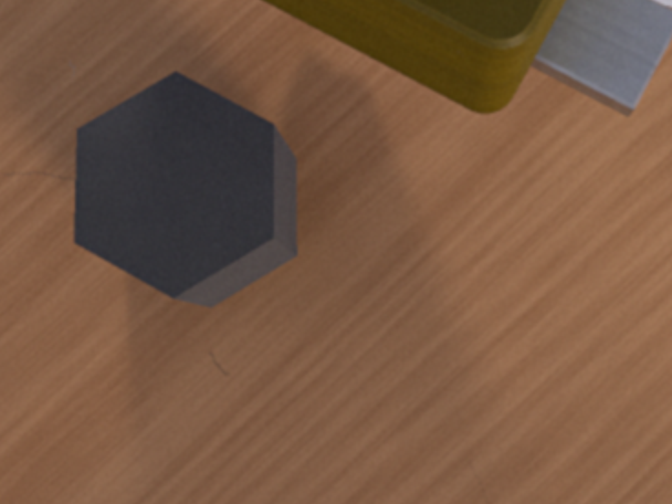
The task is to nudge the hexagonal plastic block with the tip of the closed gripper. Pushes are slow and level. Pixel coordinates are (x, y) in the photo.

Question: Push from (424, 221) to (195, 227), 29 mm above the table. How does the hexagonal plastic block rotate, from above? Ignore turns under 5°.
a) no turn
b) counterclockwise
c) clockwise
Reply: c

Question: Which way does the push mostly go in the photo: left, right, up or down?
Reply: left
